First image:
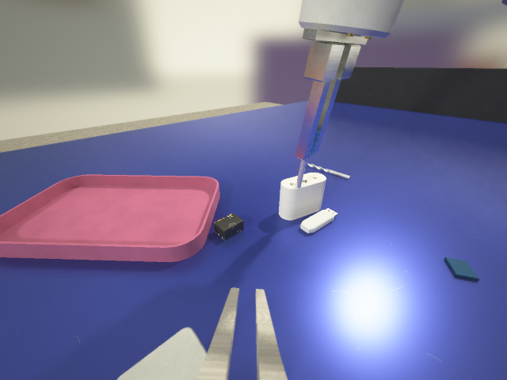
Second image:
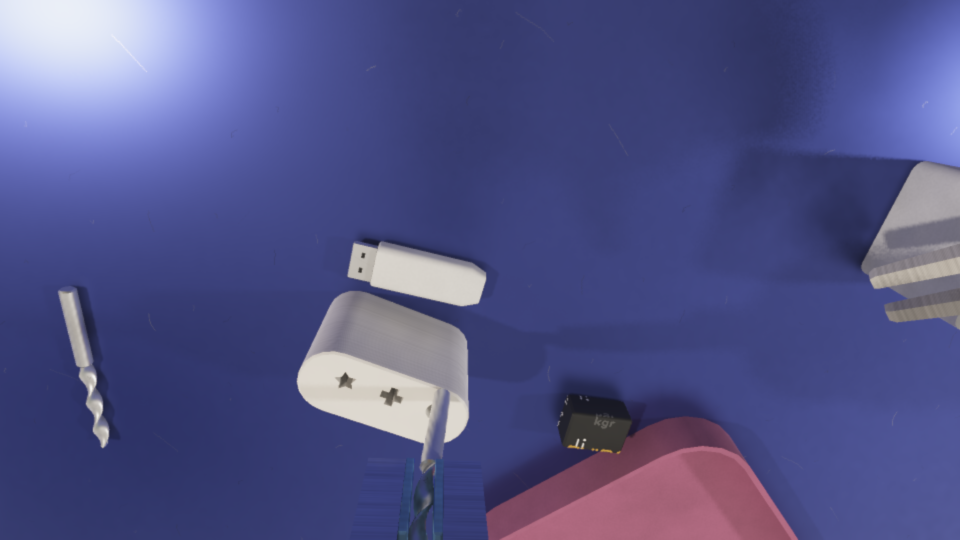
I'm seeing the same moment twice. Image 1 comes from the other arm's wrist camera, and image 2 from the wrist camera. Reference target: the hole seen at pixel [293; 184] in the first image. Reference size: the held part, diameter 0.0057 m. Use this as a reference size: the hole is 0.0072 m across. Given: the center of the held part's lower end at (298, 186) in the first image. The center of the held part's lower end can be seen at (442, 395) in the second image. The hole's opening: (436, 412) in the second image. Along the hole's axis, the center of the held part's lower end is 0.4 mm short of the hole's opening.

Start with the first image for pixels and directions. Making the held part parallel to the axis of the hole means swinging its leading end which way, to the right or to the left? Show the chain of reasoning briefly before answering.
Leading end at (298, 186)
20 mm back along its center line: (301, 170)
If it were straight, that would be at (300, 170)
The difference has a component of 1.8 px to the right
At about 0.97 px/mm, that's 1.8 / 0.97 = 1.9 mm
Its rear end leans asin(1.9 / 20) = 5° that way, so its leading end points to the left
Answer: Right
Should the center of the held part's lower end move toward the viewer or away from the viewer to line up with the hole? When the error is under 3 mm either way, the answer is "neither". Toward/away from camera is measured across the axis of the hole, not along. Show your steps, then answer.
The first image: leading end at (298, 186), hole at (293, 184)
The second image: leading end at (442, 395), hole at (436, 412)
Let g be the gap along the axis, d the offset away from the first image's camera, and s the offset to the right in the first image
s ≈ 5.8 mm
In the first image it looks -2.3 mm out along the axis: 0.88 g + 0.47 d - 0.01 s = -2.3
In the second image it looks 1.8 mm across the axis (right is positive): -0.87 d - 0.5 s = 1.8
Solving: g = 0.3 mm, d = -5.4 mm
Answer: Away
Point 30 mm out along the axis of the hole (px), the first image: (295, 159)
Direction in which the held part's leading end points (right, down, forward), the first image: [-0.10, 0.86, 0.49]
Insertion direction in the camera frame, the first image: [0.00, 0.86, 0.51]
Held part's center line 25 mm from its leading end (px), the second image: (433, 445)
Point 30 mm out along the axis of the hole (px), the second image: (431, 482)
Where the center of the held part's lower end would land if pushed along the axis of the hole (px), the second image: (442, 394)
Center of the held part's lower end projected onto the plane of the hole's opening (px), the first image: (298, 187)
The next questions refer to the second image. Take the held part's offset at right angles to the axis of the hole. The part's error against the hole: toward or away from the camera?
Toward
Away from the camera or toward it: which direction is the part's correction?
Away from the camera.
